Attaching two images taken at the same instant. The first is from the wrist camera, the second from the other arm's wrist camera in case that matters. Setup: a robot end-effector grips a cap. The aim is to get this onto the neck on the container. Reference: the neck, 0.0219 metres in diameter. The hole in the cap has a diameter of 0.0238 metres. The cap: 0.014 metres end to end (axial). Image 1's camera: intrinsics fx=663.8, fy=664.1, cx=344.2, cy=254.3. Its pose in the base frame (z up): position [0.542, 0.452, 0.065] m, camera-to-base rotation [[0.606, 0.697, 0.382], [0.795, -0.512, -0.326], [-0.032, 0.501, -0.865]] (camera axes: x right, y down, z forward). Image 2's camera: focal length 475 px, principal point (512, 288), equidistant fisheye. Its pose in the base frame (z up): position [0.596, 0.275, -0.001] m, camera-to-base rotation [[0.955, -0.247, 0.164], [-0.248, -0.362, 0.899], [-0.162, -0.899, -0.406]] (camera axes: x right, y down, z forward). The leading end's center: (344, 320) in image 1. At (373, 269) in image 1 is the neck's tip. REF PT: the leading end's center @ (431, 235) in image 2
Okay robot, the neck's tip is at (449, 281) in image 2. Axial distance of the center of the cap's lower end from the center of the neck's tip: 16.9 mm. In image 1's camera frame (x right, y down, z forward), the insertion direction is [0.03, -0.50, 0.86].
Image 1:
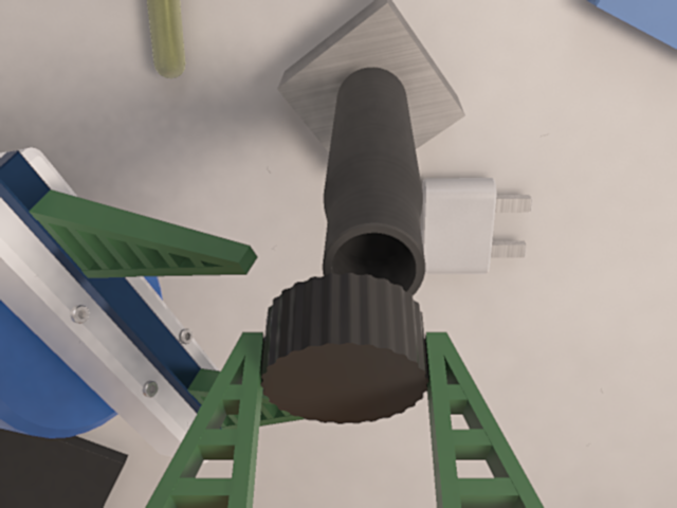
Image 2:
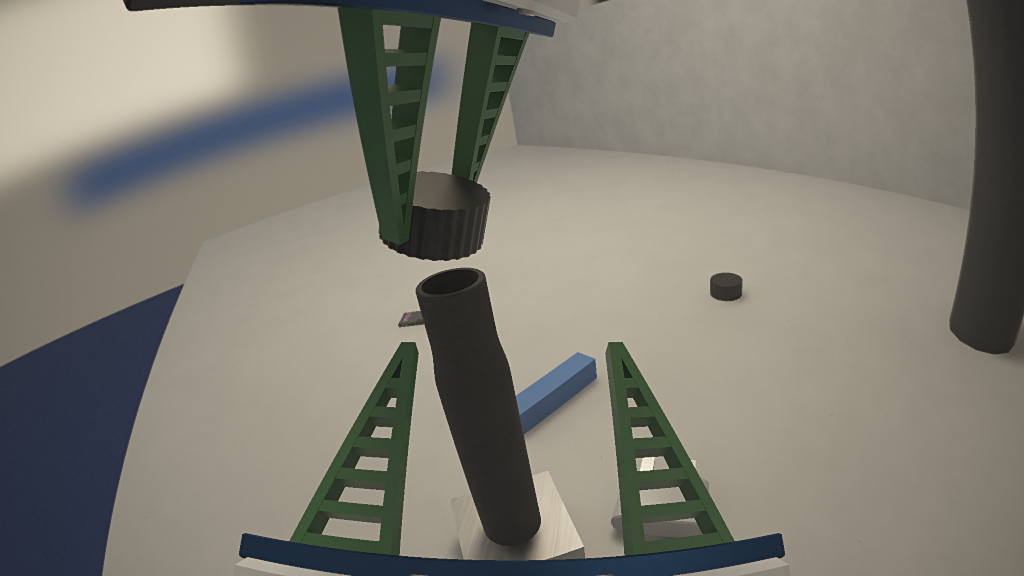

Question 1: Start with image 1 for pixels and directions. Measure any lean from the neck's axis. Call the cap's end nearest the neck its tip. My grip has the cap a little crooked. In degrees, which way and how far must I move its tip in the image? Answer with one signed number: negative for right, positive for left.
-2°
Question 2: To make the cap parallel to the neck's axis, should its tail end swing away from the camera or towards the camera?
Towards
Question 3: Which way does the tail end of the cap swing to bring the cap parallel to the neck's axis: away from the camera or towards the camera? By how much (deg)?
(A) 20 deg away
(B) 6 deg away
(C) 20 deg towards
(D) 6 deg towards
C
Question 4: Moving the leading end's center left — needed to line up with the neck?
No
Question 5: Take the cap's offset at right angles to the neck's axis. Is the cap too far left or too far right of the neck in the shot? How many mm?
Left, 6 mm
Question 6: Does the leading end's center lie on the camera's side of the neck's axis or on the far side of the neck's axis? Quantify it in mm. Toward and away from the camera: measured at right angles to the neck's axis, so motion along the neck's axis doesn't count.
Far side, 1 mm
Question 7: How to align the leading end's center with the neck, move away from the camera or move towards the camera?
Towards
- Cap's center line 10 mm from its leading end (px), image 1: (344, 367)
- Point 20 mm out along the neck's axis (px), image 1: (374, 326)
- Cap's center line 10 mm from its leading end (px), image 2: (434, 202)
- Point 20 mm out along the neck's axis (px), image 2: (435, 218)
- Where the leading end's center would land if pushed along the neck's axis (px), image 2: (443, 289)
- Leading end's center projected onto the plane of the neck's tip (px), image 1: (347, 274)
